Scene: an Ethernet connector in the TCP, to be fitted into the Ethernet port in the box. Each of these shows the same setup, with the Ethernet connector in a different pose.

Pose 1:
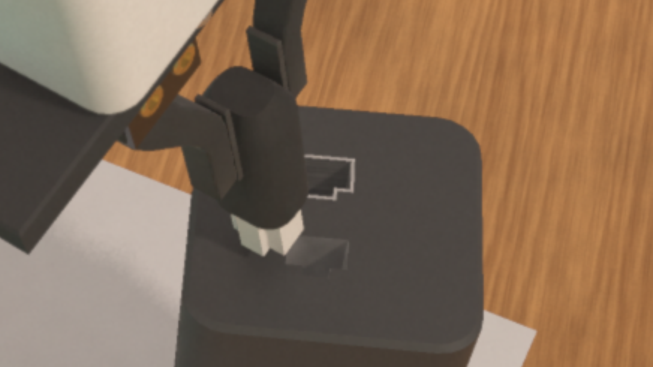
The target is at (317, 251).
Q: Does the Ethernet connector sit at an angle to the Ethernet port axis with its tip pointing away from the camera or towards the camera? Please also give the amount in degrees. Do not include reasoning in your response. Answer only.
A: away, 8 degrees
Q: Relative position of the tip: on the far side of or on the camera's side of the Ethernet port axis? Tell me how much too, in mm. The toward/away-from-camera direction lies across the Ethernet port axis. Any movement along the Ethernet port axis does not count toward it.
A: 0.0 mm
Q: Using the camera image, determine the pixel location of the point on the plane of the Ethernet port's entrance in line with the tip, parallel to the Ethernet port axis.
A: (266, 243)

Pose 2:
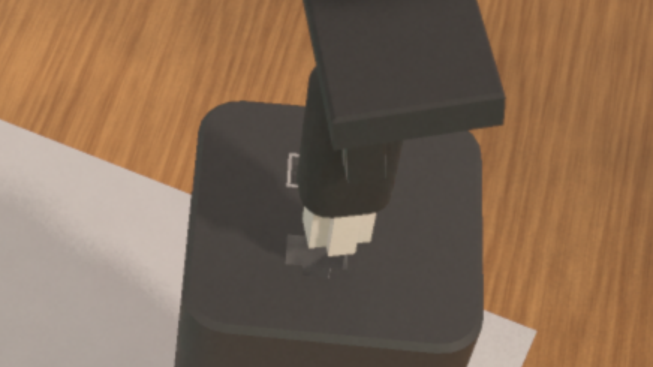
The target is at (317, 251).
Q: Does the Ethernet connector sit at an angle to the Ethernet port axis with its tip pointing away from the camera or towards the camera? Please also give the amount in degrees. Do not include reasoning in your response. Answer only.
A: away, 1 degree
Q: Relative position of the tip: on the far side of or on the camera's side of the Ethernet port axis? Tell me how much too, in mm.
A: camera's side, 1.3 mm
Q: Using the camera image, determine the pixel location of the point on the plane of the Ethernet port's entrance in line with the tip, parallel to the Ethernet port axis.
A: (329, 260)

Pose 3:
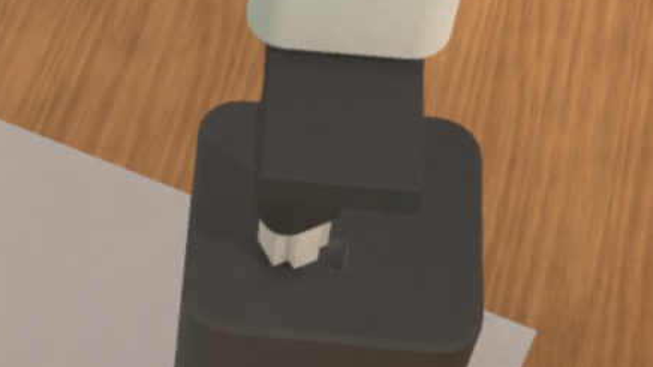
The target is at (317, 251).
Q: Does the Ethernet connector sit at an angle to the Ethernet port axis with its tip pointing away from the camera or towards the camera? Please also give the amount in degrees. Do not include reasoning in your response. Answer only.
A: away, 2 degrees
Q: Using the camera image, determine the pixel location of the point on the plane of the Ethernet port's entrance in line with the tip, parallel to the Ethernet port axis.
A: (291, 247)

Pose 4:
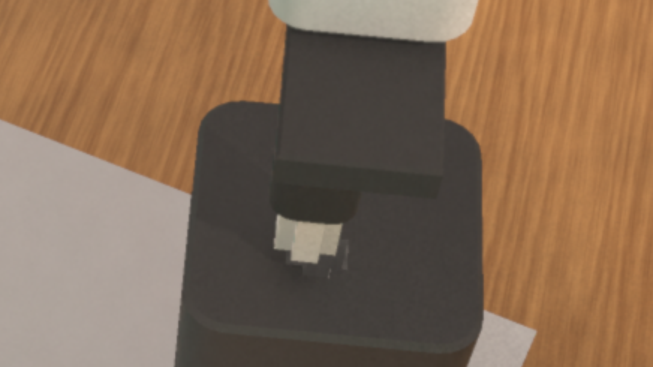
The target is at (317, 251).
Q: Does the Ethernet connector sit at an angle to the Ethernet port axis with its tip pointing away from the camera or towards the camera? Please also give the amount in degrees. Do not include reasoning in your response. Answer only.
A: 0 degrees
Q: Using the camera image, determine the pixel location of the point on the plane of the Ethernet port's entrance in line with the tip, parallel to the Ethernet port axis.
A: (303, 251)

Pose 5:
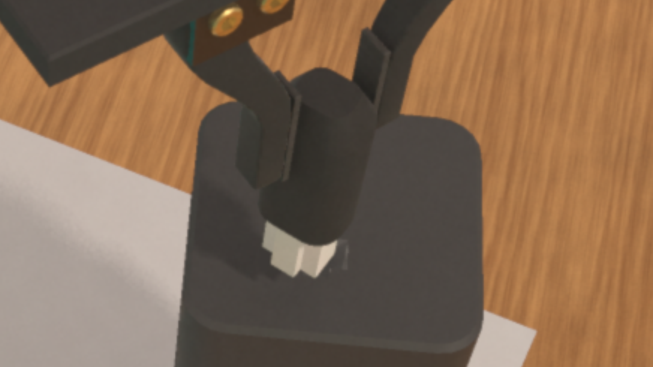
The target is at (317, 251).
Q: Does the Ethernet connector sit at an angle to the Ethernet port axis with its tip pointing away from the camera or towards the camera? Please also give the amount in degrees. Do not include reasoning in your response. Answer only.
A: away, 2 degrees
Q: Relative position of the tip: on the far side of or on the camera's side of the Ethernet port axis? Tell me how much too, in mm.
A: camera's side, 7.2 mm
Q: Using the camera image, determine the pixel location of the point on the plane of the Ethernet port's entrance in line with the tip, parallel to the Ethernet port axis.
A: (292, 279)

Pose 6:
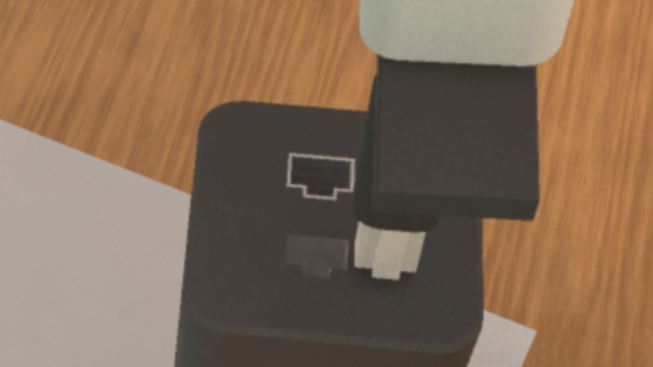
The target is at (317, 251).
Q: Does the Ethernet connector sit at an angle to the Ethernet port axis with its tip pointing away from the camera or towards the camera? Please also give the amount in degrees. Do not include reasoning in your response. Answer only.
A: towards, 8 degrees
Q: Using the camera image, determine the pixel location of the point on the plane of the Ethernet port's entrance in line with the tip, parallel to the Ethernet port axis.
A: (384, 258)

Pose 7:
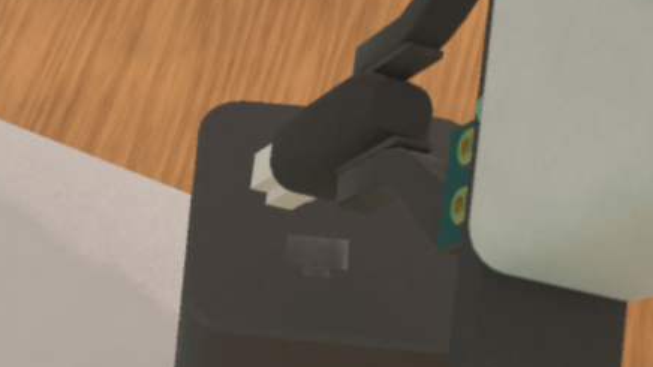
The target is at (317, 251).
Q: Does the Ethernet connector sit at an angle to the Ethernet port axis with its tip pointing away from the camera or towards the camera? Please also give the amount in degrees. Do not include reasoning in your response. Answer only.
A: away, 18 degrees
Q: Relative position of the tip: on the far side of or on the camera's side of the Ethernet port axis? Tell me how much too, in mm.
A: far side, 0.2 mm
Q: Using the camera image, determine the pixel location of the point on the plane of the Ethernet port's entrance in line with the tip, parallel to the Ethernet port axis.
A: (271, 243)
